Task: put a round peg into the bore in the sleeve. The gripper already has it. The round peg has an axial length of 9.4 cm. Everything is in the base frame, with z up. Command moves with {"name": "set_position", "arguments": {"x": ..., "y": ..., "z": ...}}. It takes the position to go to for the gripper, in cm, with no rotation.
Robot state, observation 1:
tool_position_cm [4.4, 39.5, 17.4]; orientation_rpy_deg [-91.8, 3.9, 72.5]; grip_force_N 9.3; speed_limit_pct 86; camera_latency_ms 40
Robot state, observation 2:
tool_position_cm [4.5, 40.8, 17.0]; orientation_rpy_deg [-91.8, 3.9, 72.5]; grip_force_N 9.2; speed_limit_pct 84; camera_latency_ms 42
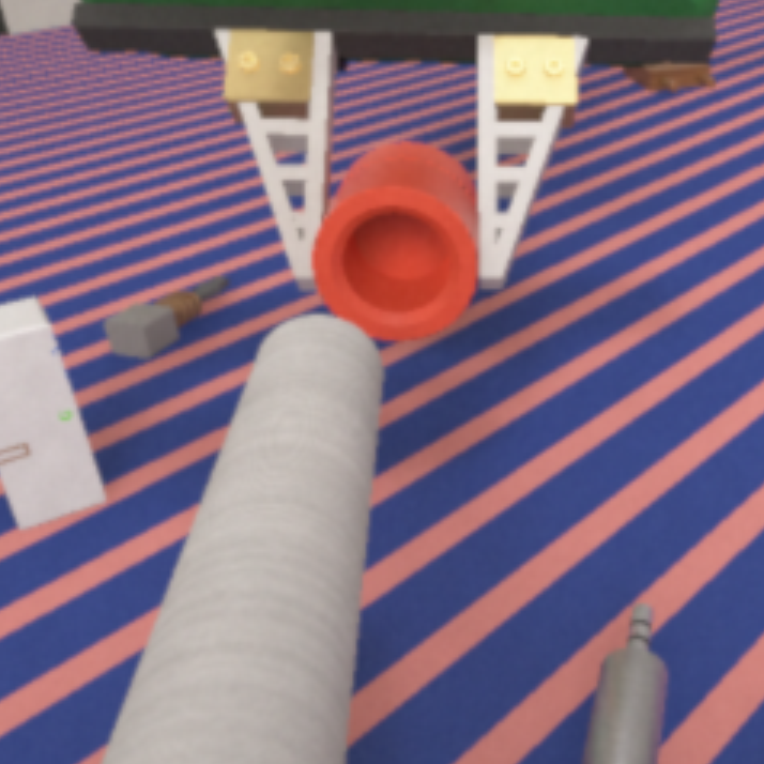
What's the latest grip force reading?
9.2 N
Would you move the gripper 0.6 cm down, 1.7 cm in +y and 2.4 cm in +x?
{"name": "set_position", "arguments": {"x": 6.9, "y": 42.5, "z": 16.4}}
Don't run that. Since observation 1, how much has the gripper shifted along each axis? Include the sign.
[0.1, 1.3, -0.4]
